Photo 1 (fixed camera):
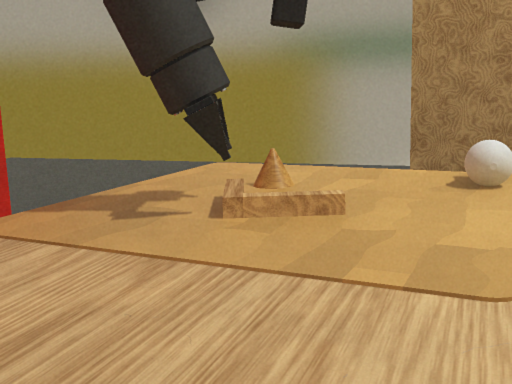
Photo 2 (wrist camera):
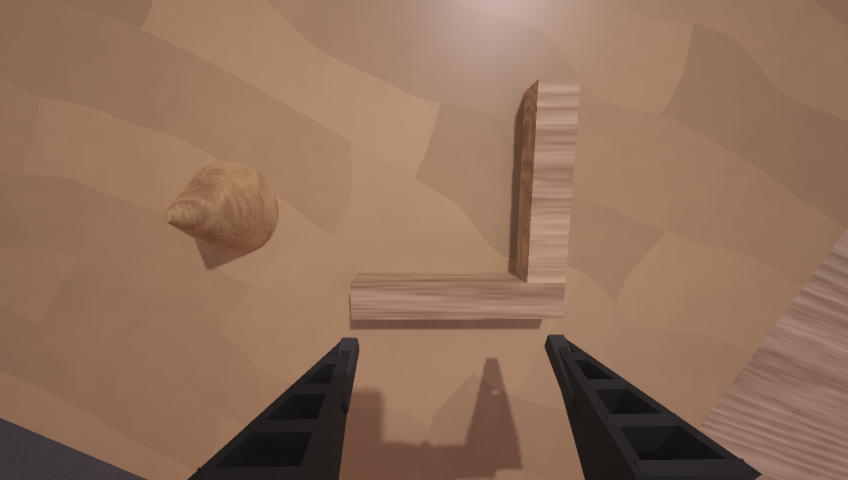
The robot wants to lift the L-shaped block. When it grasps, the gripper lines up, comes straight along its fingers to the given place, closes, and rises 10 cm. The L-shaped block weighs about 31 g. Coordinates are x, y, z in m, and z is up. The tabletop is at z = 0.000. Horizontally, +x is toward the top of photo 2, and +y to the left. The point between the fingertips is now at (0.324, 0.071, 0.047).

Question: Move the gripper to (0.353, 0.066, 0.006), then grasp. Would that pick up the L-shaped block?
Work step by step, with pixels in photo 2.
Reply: Open fingertips: (382, 242) and (525, 240)
Their height above the table: 0.006 m
Way in: a finger hits the L-shaped block at (543, 263).
Answer: No.
